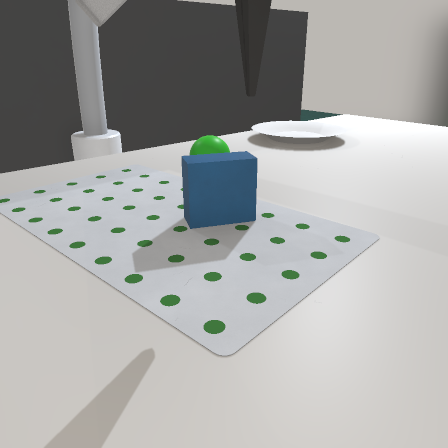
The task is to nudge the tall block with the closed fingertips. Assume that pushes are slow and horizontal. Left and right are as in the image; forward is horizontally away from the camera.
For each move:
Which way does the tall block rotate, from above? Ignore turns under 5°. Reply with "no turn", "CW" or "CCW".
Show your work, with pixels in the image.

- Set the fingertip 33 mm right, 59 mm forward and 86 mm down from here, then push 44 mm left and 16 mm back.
Center of mass: (219, 189)
Path: (275, 173) to (235, 177)
Looking along the push, its line passes 11 mm right of the center of mass.
Pushing on the right turns it counterclockwise.
Answer: CCW
